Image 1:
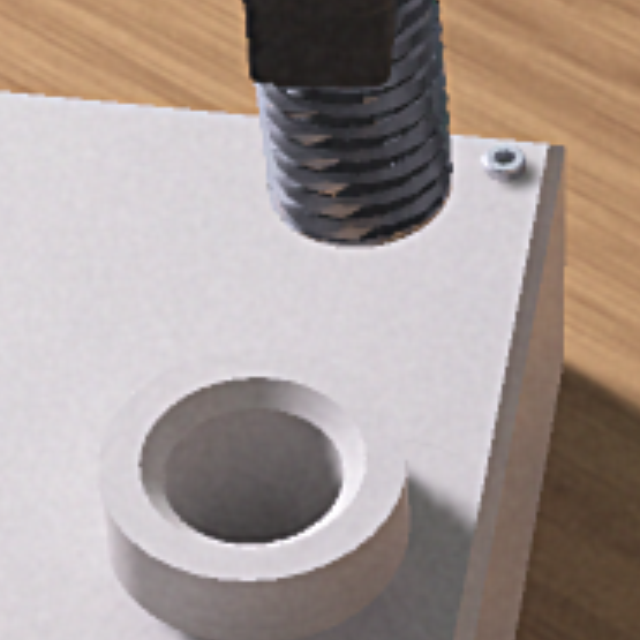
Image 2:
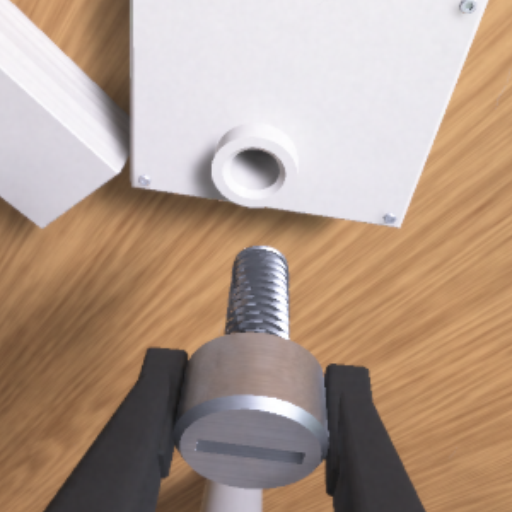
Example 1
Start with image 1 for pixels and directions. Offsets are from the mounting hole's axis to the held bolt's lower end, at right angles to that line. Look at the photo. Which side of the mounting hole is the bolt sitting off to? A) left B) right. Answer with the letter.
B
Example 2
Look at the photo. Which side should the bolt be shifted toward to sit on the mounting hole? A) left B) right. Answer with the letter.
A
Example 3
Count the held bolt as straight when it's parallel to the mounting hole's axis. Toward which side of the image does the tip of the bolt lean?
Right
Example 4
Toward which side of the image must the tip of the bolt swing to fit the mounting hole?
Left
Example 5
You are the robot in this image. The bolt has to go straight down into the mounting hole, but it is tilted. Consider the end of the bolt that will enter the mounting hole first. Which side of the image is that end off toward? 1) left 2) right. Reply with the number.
2
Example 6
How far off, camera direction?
3 mm too far from the camera.
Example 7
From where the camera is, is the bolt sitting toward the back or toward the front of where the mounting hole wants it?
back
